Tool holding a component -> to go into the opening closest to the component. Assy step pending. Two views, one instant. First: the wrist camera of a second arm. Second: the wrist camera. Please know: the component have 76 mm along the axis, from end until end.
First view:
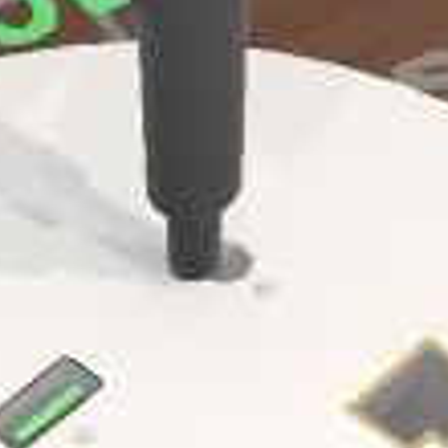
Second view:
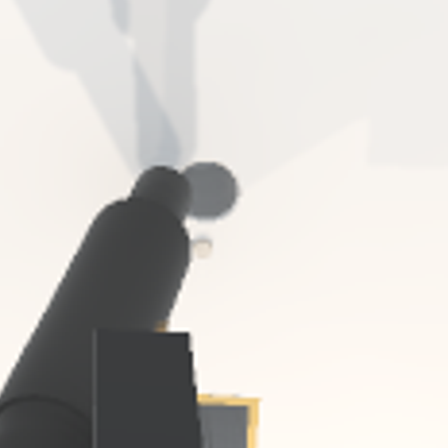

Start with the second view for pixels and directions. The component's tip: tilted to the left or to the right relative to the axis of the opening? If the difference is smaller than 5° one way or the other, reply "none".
Right
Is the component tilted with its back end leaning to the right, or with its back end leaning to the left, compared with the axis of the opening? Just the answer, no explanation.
Left
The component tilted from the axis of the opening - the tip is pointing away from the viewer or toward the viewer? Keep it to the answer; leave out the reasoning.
Away
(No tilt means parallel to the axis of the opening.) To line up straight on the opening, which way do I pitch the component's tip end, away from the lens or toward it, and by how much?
Toward the lens, 3°
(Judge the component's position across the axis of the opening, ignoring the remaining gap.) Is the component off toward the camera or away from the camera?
toward the camera
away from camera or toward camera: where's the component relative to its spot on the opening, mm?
toward camera, 2 mm
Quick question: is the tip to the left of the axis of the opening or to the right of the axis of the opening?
Left
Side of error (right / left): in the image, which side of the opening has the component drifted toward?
Left
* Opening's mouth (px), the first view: [222, 259]
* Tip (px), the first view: [194, 260]
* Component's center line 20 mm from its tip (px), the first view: [193, 137]
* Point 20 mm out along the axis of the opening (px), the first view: [255, 114]
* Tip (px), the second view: [164, 192]
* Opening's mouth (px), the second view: [206, 191]
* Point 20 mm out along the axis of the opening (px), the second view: [220, 282]
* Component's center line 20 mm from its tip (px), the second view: [125, 277]
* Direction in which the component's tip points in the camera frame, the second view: [0.33, -0.24, 0.91]
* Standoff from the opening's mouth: 3 mm
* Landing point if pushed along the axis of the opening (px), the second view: [162, 181]
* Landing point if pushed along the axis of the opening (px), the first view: [191, 277]
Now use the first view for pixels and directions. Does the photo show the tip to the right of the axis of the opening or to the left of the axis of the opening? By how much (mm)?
3 mm left
